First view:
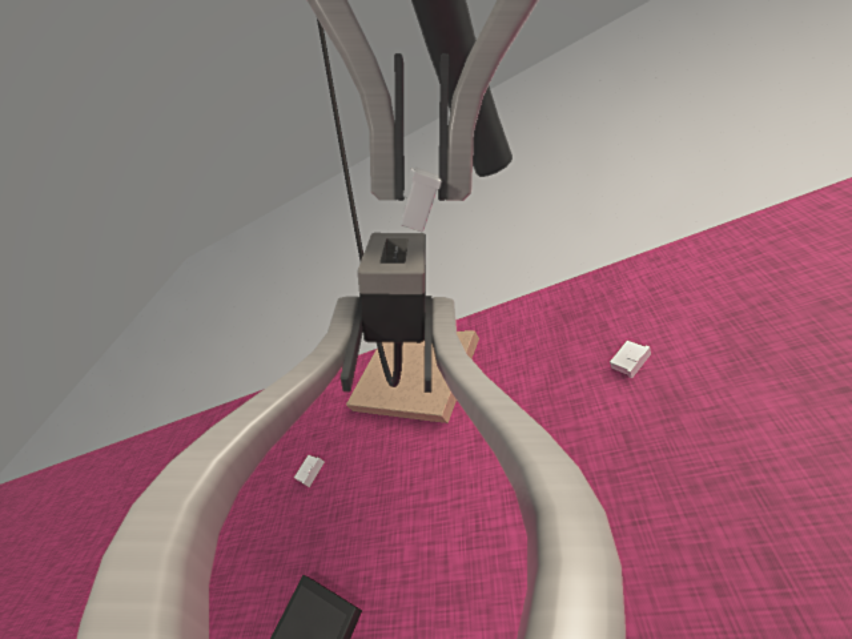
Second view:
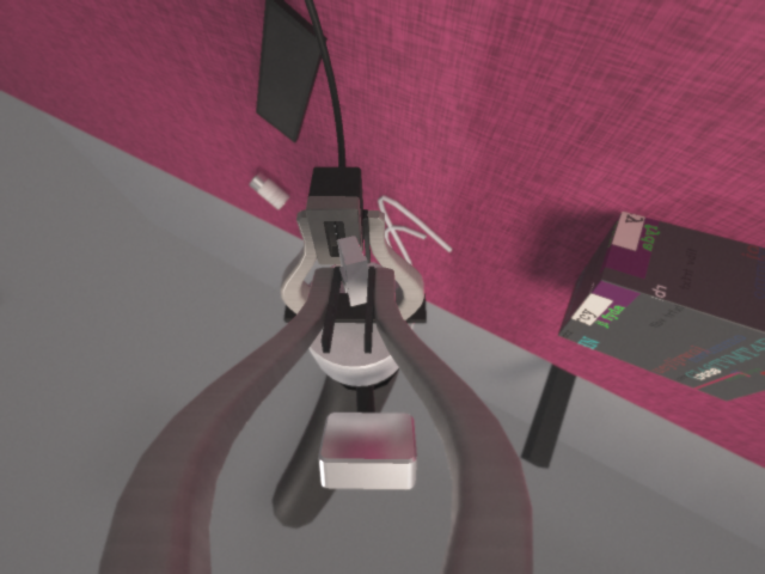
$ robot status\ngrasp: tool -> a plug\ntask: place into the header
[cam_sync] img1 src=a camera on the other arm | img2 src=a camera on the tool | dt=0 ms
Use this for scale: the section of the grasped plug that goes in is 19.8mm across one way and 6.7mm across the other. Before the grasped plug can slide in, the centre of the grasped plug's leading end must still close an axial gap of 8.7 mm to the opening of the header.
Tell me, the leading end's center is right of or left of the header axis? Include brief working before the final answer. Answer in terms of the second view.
Leading end at (348, 257), header at (336, 240)
Gap along the axis ≈ 8.7 mm
Pushed straight in, it lands at (350, 239)
Its miss has a component of 13.8 px right
Scale that way ≈ 2.62 px/mm
Offset = 13.8 / 2.62 = 5.3 mm
So: Right
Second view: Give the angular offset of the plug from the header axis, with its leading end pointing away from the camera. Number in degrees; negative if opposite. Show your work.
Leading end at (348, 257)
10 mm back along its center line: (355, 276)
If it were straight, that would be at (347, 279)
The difference has a component of 2.8 px toward the camera
At about 1.64 px/mm, that's 2.8 / 1.64 = 1.7 mm
Its back end leans asin(1.7 / 10) = 10° that way, so its leading end points away from the camera
So: 10
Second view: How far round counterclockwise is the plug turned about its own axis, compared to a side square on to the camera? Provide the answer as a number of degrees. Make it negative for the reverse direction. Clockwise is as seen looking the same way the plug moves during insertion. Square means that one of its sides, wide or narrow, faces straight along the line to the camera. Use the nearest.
-9
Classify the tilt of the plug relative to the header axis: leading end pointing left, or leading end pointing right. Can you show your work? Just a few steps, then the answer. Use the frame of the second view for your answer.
Leading end at (348, 257)
10 mm back along its center line: (355, 276)
If it were straight, that would be at (347, 279)
The difference has a component of 8.1 px right
At about 2.84 px/mm, that's 8.1 / 2.84 = 2.9 mm
Its back end leans asin(2.9 / 10) = 17° that way, so its leading end points left
So: Left
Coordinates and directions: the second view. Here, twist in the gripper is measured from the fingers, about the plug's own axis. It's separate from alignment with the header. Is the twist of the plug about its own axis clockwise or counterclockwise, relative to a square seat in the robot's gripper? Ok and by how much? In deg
Counterclockwise, 1°
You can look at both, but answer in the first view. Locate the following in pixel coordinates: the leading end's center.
(412, 222)
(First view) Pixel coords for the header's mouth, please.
(395, 250)
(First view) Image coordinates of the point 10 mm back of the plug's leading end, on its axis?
(422, 188)
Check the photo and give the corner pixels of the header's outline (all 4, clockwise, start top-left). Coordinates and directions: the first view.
(386, 238), (408, 238), (405, 263), (379, 263)
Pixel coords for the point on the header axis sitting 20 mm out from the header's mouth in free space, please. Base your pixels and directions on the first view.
(392, 182)
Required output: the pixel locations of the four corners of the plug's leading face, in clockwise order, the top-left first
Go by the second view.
(337, 239), (355, 235), (359, 273), (342, 277)
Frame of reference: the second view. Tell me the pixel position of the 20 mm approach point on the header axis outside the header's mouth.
(331, 282)
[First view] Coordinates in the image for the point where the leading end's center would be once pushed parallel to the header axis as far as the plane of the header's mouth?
(412, 249)
